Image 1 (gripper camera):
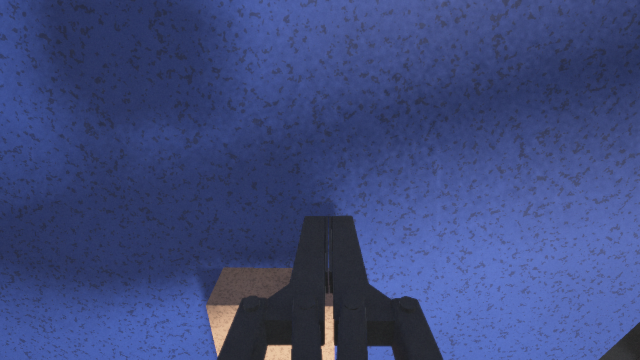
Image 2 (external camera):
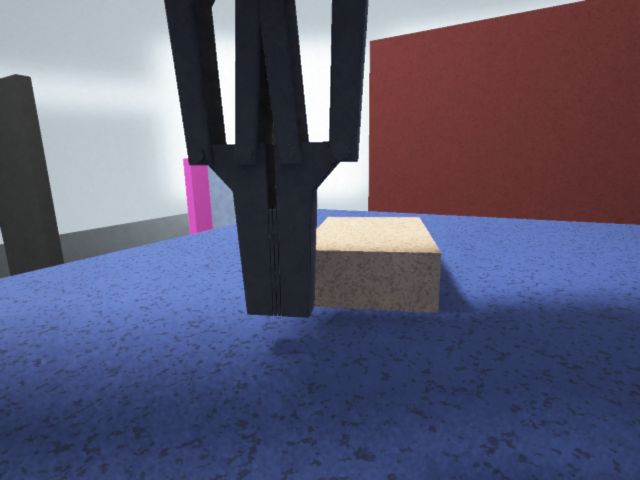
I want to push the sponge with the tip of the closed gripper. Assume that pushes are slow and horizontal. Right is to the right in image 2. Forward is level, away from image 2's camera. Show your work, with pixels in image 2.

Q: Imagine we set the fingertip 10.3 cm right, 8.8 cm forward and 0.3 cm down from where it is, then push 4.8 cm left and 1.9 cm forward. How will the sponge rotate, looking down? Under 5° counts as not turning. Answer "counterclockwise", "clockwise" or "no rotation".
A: Center of mass: (370, 253)
Path: (477, 250) to (387, 244)
Looking along the push, its line passes 3.6 cm right of the center of mass.
Pushing on the right turns it counterclockwise.
Answer: counterclockwise
